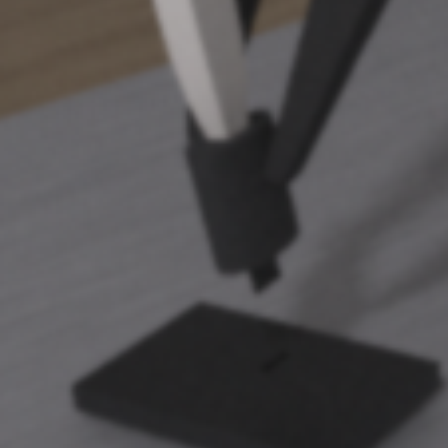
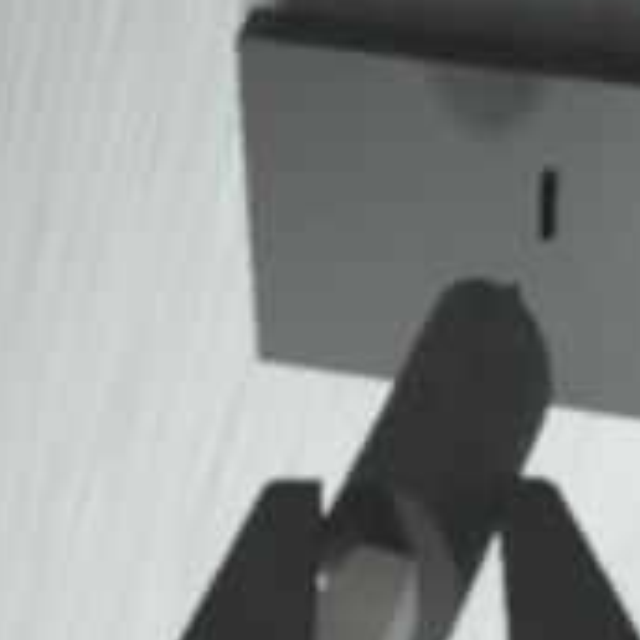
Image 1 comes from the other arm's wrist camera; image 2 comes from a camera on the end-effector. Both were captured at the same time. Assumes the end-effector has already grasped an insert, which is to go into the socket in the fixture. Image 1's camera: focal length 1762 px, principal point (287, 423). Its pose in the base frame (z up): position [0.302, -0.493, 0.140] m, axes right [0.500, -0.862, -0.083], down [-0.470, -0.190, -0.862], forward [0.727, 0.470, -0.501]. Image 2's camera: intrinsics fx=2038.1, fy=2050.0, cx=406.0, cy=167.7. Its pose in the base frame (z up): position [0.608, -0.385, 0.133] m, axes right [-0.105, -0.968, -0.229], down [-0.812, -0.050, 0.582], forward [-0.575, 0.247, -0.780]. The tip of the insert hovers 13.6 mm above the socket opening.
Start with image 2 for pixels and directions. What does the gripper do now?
Swing the insert's back end 6.8° right and 5.0° toward the camera, pivoting on its tip. Then slide it straight in.
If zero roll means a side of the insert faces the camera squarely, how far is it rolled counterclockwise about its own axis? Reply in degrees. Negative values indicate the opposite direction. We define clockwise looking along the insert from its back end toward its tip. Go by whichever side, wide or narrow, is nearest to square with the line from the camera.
+17.7
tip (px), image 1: (268, 285)
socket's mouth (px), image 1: (275, 361)
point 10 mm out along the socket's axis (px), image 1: (270, 306)
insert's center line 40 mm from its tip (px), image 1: (205, 41)
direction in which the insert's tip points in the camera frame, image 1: [0.22, 0.86, 0.47]
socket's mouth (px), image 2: (548, 205)
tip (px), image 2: (514, 314)
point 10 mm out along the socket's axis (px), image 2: (524, 285)
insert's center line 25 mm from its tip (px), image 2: (392, 569)
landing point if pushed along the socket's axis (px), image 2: (547, 203)
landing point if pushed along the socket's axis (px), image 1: (275, 361)
